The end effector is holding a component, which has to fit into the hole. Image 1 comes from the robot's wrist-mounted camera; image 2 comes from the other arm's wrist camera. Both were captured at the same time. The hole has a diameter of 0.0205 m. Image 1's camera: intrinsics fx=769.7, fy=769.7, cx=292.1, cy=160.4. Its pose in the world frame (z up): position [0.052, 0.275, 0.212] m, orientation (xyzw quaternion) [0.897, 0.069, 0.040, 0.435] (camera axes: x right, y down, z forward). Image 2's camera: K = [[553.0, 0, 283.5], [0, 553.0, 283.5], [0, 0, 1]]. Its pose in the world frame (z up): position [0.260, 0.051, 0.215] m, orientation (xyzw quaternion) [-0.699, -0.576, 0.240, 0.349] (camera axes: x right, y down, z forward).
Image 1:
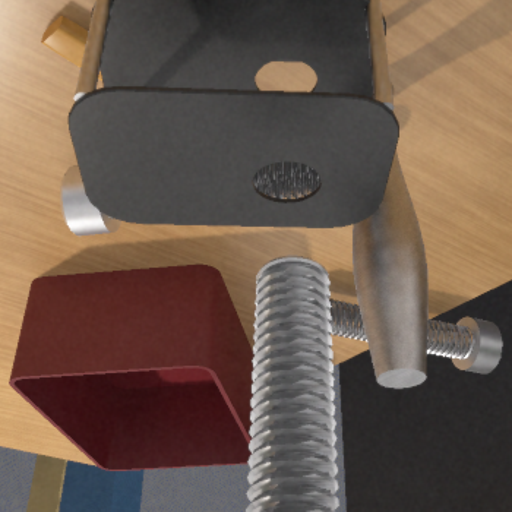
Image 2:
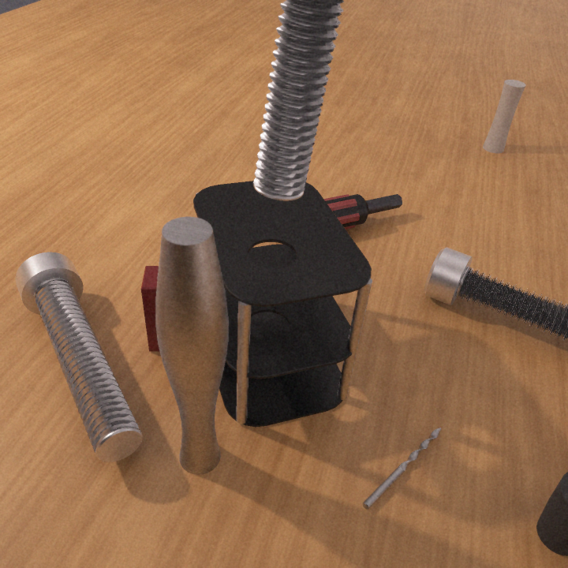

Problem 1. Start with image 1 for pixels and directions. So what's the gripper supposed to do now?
Swing the component's rear end 7° away from the camera, pivoting on its tip. Move the component 1.3 mm left. Then push it straight in.

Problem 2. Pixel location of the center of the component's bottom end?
(292, 276)

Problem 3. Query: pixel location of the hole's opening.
(287, 183)

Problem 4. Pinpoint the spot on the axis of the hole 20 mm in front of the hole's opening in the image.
(287, 240)

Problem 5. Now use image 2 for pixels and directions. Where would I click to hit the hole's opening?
(272, 253)

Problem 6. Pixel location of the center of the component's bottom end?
(278, 189)

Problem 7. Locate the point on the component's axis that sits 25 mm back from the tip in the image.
(290, 125)

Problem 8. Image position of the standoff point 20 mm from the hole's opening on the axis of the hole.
(275, 212)

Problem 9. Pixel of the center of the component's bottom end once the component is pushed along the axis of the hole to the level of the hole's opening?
(273, 255)

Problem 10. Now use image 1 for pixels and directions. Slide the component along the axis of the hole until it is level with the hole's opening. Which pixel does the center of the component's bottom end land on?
(291, 182)
